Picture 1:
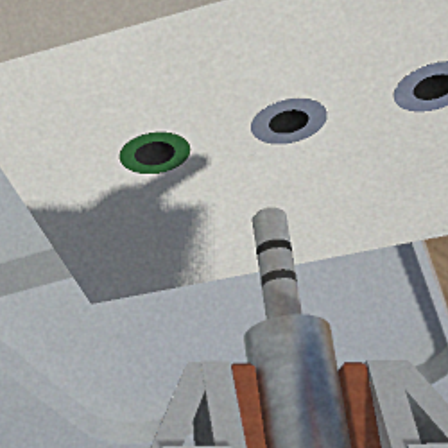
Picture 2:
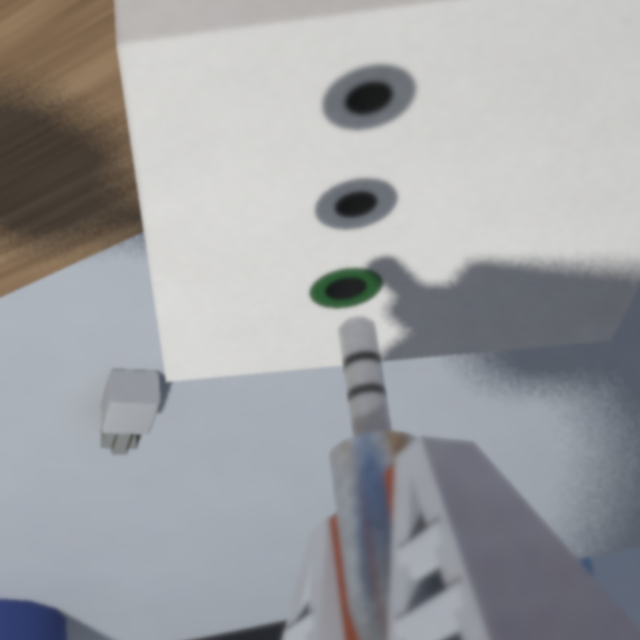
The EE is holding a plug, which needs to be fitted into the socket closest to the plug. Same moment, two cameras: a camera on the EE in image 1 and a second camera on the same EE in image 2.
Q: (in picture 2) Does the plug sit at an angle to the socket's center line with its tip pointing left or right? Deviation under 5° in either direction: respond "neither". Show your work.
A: Tip at (356, 323)
20 mm back along its center line: (384, 511)
If it were straight, that would be at (384, 511)
The difference has a component of 0.0 px left
At about 11.5 px/mm, that's 0.0 / 11.5 = 0.0 mm
Its tail end leans asin(0.0 / 20) = 0° that way
Answer: neither

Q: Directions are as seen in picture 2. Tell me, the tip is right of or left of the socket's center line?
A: Left

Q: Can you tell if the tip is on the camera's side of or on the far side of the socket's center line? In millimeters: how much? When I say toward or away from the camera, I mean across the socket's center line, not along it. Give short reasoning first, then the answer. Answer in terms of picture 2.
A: Picture 2: tip at (356, 323), socket at (355, 204)
Picture 1: tip at (268, 213), socket at (288, 121)
Let g be the gap along the axis, d the offset away from picture 2's camera, and s the offset to the right in picture 2
s ≈ -1.7 mm
In picture 2 it looks 11.2 mm out along the axis: 0.8 g + 0.6 d + 0.01 s = 11.2
In picture 1 it looks -3.5 mm across the axis (right is positive): -0.98 d + 0.19 s = -3.5
Solving: g = 11.6 mm, d = 3.2 mm
Answer: 3.2 mm to the far side

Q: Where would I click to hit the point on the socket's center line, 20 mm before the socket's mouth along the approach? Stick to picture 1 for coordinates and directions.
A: (315, 283)

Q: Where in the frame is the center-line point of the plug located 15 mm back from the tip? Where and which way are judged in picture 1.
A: (288, 342)

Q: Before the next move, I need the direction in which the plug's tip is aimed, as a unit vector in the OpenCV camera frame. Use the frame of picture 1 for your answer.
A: [-0.02, -0.91, 0.42]

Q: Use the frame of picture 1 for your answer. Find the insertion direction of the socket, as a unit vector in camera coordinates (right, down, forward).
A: [-0.02, -0.91, 0.42]

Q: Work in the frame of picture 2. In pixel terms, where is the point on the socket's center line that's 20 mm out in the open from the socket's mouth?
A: (383, 380)

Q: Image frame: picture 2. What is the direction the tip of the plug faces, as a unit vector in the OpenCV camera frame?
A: [-0.02, -0.91, 0.42]

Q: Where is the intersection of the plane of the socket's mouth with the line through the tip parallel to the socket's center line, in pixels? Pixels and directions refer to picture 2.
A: (341, 226)

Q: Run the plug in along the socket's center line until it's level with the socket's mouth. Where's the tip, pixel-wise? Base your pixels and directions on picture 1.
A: (254, 123)

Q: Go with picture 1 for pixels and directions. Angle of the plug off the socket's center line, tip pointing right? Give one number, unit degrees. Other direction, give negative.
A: 0
